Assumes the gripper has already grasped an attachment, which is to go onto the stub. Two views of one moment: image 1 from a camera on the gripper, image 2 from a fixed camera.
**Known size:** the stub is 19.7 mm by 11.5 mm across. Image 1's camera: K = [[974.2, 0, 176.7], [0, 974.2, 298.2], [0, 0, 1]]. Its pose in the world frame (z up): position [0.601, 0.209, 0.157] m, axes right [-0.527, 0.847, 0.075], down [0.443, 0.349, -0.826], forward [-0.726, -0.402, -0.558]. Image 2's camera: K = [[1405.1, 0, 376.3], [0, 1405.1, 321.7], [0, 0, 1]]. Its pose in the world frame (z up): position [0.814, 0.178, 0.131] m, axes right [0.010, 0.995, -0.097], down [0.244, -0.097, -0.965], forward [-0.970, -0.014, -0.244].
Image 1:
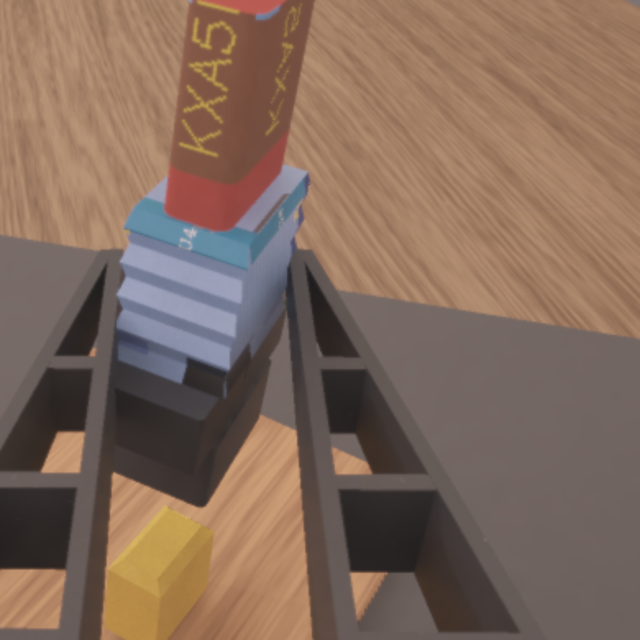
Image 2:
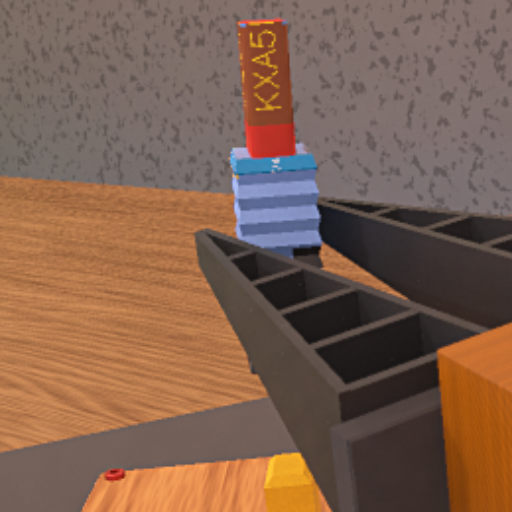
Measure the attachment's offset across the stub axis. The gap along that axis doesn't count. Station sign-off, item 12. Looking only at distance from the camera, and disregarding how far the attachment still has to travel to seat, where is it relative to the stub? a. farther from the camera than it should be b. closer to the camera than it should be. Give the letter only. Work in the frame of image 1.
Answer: b

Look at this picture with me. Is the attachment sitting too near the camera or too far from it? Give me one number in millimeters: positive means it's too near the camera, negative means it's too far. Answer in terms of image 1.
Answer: +1.2 mm

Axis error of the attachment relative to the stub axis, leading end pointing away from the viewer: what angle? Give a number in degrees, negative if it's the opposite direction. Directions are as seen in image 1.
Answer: +1

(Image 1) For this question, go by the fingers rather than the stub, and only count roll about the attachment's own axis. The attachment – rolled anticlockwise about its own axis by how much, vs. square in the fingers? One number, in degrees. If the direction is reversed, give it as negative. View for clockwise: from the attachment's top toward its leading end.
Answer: -23

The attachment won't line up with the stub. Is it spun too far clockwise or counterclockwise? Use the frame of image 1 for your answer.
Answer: It's spun 8° too far counterclockwise.

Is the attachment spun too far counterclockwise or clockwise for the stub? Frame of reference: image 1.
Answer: Counterclockwise

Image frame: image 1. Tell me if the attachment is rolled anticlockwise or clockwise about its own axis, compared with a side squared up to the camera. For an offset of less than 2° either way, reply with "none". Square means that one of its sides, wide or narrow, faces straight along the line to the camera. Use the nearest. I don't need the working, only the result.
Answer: clockwise

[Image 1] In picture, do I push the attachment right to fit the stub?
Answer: No

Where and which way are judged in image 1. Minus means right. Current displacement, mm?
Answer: -2.0 mm
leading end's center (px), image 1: [185, 440]
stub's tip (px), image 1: [163, 542]
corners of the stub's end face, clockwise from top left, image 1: [168, 508], [201, 525], [157, 578], [123, 559]
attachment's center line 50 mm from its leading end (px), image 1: [226, 183]
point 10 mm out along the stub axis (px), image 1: [166, 504]
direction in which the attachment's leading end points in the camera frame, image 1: [-0.11, 0.82, 0.57]
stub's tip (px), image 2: [289, 464]
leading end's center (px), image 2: [286, 357]
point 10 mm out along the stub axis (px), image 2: [284, 425]
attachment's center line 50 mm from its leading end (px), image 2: [270, 147]
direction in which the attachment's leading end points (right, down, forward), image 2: [0.06, 0.97, 0.23]
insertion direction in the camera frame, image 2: [0.10, 0.96, 0.24]
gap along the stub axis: 27.0 mm
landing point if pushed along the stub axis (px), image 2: [298, 463]
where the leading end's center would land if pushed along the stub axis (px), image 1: [173, 548]
